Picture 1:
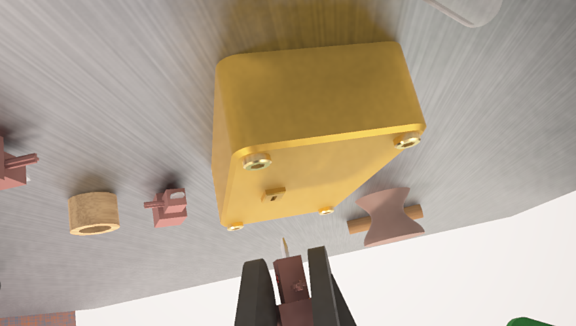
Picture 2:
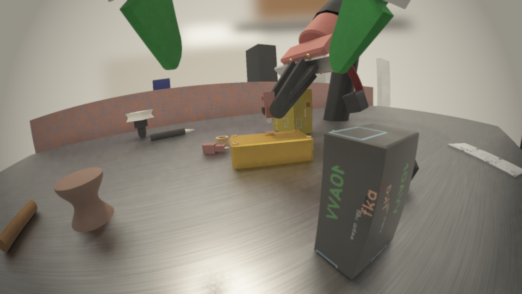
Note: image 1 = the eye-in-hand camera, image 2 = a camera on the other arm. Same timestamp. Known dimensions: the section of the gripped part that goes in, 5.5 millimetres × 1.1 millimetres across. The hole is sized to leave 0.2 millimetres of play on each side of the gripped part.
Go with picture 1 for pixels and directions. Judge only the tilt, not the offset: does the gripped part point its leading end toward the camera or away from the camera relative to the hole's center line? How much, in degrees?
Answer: 0.0°
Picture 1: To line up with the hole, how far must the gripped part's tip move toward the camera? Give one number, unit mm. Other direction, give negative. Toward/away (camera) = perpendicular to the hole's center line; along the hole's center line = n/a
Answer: 0.0
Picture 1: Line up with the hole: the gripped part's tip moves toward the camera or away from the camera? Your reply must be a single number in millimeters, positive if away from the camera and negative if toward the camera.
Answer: 0.0
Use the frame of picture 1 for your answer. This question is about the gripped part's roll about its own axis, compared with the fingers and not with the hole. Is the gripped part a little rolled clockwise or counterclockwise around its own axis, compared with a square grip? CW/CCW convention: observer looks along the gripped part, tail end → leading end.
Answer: Clockwise
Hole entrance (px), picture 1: (273, 198)
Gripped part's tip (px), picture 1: (282, 238)
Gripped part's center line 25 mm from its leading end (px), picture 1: (299, 324)
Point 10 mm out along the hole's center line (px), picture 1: (280, 230)
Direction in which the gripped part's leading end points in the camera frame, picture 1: [-0.20, -0.94, 0.28]
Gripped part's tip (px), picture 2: (269, 122)
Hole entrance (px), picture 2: (269, 133)
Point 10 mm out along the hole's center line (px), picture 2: (269, 125)
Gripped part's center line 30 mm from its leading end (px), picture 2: (268, 96)
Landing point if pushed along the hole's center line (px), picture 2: (269, 133)
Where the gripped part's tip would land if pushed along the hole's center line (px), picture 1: (274, 198)
